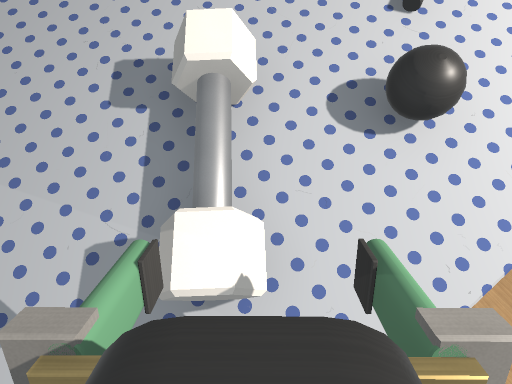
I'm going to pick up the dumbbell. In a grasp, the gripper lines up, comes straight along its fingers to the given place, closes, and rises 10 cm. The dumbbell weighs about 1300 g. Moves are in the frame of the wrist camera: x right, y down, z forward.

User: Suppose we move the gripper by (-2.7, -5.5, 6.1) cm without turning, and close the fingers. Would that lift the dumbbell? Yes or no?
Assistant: No

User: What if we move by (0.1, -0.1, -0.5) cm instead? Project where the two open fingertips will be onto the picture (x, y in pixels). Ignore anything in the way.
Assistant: (159, 262) and (361, 262)

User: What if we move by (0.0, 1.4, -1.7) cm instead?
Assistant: (146, 312) and (370, 313)
